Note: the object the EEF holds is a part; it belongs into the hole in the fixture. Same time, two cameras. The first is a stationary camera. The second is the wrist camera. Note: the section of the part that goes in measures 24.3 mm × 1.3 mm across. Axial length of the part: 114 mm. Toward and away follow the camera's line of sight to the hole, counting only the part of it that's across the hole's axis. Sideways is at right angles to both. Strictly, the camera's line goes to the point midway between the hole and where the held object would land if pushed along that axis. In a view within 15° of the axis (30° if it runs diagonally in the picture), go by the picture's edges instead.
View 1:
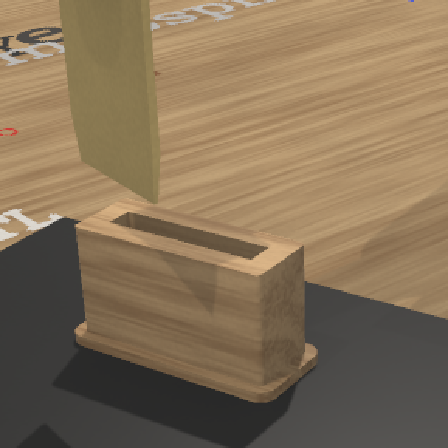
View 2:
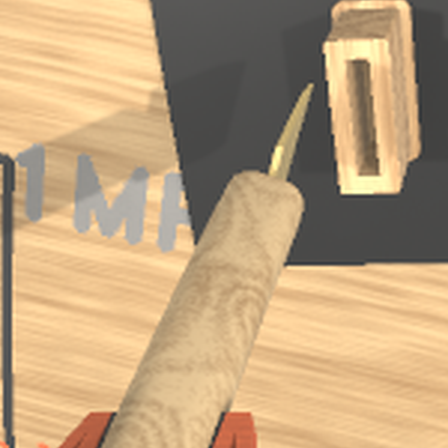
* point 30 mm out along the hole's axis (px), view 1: (175, 50)
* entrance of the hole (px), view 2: (363, 119)

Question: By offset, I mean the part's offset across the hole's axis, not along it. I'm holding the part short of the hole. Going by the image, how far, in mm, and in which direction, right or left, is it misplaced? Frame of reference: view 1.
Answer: 10 mm, left

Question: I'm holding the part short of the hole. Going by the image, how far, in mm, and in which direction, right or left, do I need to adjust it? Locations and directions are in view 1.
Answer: 10 mm, right
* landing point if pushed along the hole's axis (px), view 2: (310, 104)
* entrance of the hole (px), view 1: (187, 234)
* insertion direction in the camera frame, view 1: [0.03, 0.86, 0.51]
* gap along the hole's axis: 12 mm
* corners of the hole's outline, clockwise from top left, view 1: (109, 222), (128, 211), (269, 247), (251, 259)
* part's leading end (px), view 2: (298, 129)
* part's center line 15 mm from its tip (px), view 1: (109, 84)

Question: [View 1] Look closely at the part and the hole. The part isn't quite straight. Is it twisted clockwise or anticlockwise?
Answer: clockwise
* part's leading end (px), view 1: (118, 181)

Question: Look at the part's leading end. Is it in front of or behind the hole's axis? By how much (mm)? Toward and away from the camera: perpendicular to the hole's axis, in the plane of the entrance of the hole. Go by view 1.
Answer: 6 mm in front
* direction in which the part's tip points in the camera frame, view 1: [0.03, 0.86, 0.51]
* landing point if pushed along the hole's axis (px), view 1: (124, 255)
